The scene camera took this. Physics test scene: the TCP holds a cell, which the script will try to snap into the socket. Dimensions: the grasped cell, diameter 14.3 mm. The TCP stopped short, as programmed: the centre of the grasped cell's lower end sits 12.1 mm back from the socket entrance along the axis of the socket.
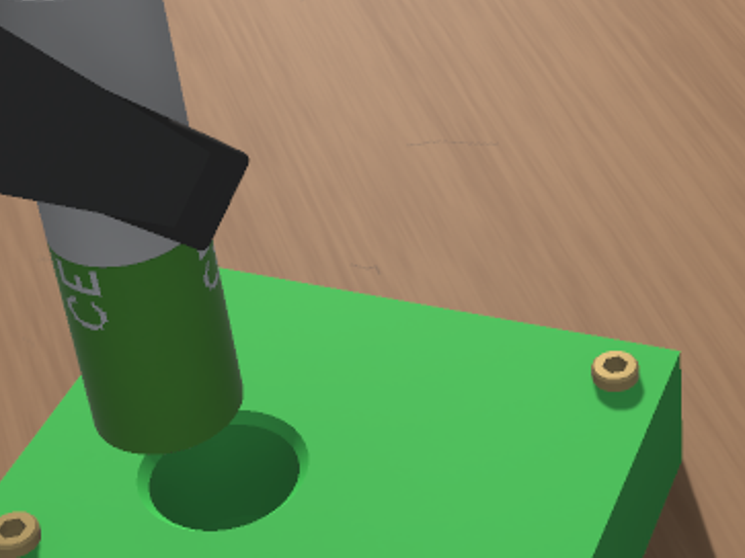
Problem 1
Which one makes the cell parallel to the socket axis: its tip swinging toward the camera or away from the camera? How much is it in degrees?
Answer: Away, 1.5°

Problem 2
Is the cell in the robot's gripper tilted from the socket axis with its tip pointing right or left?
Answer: Right

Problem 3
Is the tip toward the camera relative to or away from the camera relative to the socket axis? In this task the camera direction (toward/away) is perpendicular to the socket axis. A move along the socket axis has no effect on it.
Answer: Toward
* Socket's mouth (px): (223, 468)
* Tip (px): (169, 406)
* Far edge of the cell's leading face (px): (161, 360)
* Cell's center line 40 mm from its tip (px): (87, 54)
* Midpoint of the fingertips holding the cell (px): (131, 155)
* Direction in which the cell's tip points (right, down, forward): [0.06, 0.84, 0.54]
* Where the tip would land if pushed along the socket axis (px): (187, 497)
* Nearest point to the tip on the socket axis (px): (206, 377)
